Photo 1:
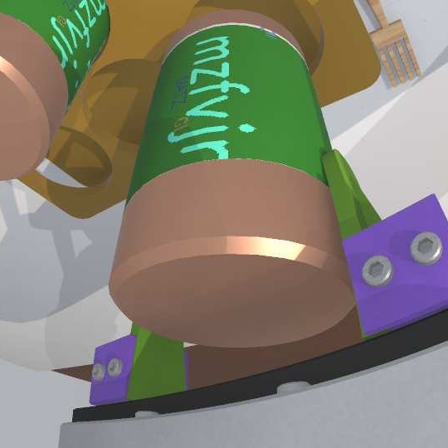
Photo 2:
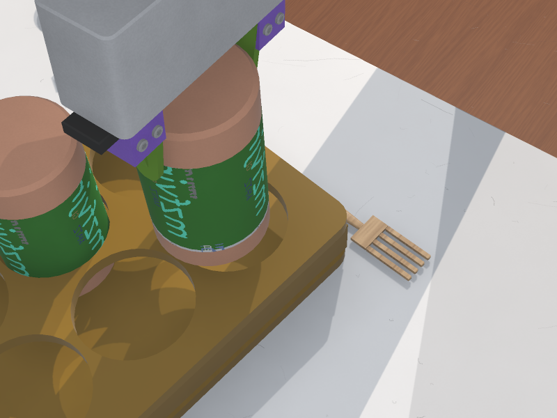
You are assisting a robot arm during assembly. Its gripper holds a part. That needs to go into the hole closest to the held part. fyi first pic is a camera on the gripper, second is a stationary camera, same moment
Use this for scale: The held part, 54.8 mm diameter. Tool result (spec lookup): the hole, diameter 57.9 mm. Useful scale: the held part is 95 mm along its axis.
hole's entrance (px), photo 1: (253, 45)
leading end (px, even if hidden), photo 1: (234, 72)
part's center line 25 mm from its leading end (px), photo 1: (234, 110)
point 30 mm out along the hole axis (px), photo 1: (258, 84)
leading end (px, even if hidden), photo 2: (211, 217)
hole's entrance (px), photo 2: (228, 219)
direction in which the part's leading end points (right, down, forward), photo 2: [0.04, 0.55, 0.83]
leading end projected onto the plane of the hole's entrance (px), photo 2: (214, 232)
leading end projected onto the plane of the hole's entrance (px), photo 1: (233, 56)
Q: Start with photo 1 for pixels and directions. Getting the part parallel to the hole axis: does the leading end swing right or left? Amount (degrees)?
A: 0°
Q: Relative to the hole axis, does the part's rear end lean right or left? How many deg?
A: 0°
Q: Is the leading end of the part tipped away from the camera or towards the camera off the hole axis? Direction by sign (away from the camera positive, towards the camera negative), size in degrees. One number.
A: 0
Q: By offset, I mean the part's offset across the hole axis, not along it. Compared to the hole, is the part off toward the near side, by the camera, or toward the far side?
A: Toward the far side, 5 mm.
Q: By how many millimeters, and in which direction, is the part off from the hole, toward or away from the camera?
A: 5 mm away from the camera
